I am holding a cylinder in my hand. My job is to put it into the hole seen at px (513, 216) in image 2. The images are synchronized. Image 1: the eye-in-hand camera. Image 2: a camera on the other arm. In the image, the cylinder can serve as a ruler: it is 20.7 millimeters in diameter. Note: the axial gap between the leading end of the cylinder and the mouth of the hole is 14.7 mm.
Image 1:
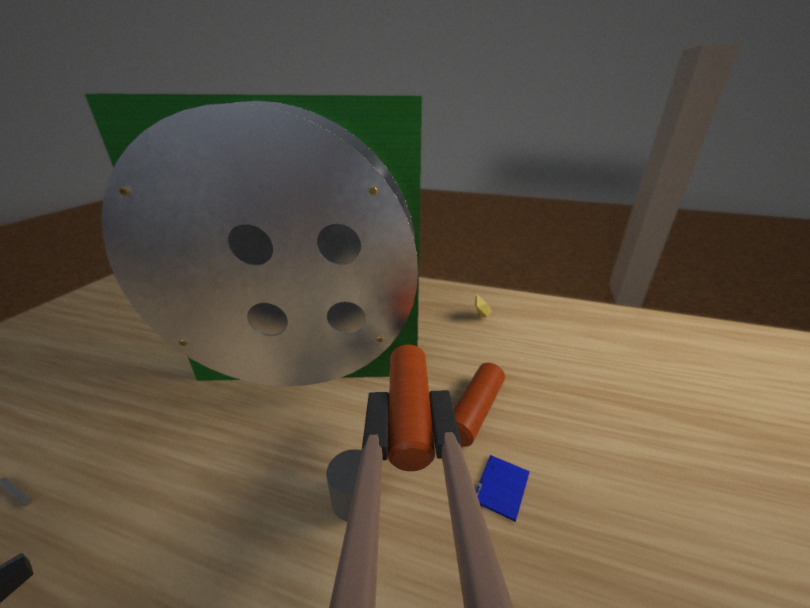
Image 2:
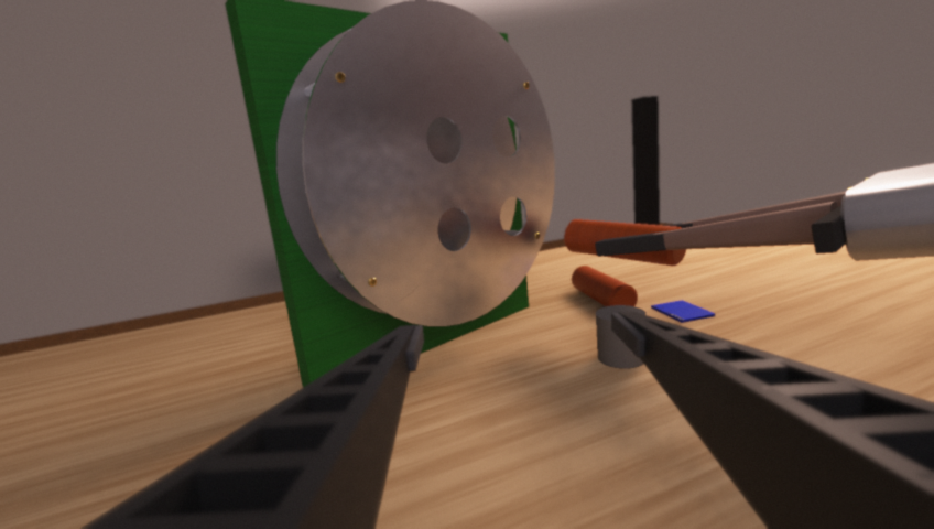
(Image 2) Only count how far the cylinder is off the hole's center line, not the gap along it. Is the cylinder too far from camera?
Yes
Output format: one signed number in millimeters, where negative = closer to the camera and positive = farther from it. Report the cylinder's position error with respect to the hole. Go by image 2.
39
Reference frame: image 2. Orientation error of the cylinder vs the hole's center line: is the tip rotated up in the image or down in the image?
Up
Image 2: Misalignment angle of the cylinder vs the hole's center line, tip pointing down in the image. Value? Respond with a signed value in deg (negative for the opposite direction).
-3
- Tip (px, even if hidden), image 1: (407, 356)
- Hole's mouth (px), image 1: (346, 318)
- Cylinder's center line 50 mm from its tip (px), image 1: (410, 426)
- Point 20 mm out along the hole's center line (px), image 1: (342, 338)
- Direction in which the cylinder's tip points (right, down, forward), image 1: [-0.03, -0.55, 0.83]
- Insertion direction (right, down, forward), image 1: [-0.04, -0.51, 0.86]
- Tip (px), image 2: (572, 235)
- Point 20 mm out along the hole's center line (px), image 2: (540, 216)
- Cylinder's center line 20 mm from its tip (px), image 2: (600, 238)
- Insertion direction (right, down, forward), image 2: [-0.66, -0.09, 0.75]
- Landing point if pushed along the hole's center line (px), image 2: (553, 234)
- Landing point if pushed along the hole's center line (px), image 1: (407, 341)
